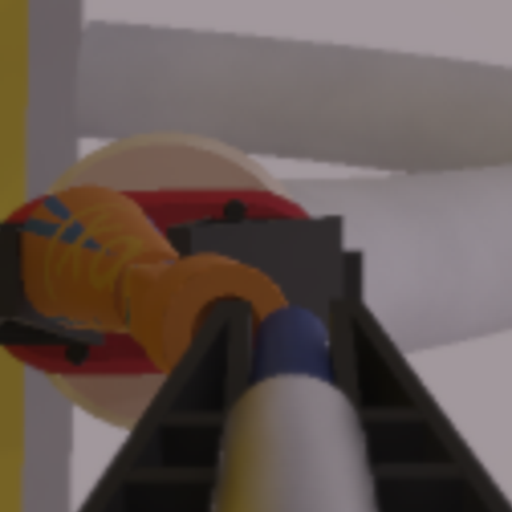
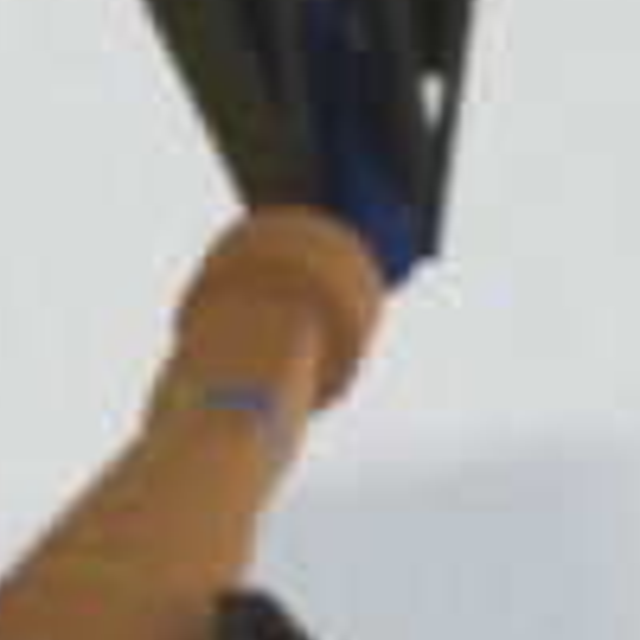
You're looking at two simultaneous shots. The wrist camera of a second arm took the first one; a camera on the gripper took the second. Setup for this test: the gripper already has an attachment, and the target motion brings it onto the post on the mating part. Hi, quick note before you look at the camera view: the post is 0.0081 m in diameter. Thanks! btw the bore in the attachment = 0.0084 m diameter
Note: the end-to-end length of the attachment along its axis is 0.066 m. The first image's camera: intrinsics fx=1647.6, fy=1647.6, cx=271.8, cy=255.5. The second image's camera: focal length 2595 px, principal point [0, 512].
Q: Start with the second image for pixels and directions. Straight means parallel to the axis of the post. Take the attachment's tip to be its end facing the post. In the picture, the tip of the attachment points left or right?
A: right
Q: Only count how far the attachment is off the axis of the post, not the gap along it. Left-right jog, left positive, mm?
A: -7.1 mm
